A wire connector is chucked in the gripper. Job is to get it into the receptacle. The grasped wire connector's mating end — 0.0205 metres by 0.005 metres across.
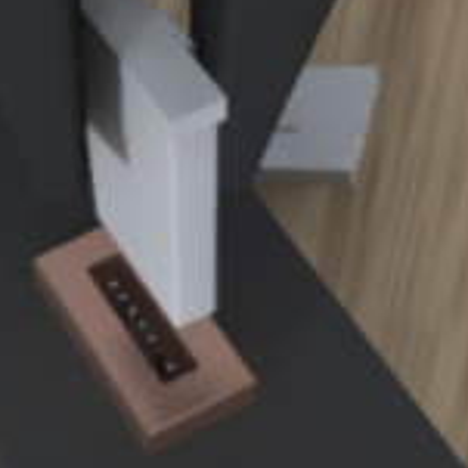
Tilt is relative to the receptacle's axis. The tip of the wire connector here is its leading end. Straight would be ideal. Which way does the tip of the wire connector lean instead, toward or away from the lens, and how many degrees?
Toward the lens, 4.4°

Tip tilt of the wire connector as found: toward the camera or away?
As found, the tip is tilted 4.4° toward the camera.

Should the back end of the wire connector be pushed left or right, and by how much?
Right, 2.6°

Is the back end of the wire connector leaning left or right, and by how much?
Left, 2.6°

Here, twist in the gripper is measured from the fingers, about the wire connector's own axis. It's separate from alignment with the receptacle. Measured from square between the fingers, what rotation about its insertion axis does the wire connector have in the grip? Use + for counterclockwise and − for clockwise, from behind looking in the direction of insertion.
23.3°

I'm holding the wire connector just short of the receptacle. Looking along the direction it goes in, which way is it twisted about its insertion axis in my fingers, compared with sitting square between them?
Counterclockwise

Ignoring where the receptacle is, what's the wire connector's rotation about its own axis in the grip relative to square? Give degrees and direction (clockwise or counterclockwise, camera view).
23.3° counterclockwise

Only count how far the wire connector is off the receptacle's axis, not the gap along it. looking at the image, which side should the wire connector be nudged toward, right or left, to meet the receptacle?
left

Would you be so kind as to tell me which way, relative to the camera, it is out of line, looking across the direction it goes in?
Toward the camera
